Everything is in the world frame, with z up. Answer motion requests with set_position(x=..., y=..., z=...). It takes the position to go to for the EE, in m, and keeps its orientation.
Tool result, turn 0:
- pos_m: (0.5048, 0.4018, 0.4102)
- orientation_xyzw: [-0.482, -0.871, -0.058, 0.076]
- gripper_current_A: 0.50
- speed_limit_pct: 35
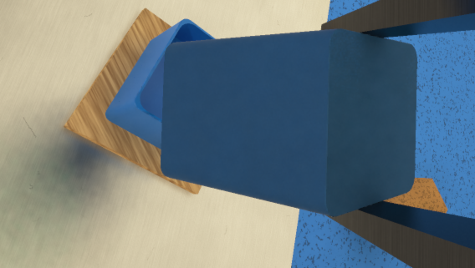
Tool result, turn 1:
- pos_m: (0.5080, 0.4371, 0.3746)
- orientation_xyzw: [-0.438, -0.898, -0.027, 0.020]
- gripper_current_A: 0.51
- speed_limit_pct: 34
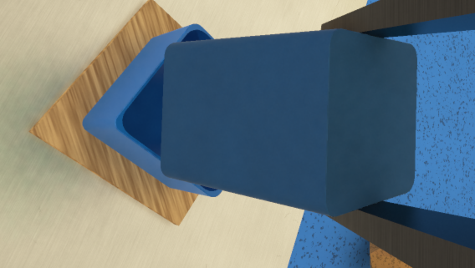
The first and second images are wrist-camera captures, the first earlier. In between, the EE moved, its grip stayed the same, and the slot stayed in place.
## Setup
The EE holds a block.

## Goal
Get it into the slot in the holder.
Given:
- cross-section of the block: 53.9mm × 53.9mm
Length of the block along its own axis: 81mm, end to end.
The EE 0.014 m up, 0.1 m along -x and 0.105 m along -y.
set_position(x=0.4080, y=0.3321, z=0.3886)
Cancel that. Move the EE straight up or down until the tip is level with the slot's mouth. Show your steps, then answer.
Now at (0.5080, 0.4371, 0.3746)
Move by (0.0000, 0.0000, -0.0109)
x: 0.5080 + 0.0000 = 0.5080
y: 0.4371 + 0.0000 = 0.4371
z: 0.3746 - 0.0109 = 0.3637
=> set_position(x=0.5080, y=0.4371, z=0.3637)
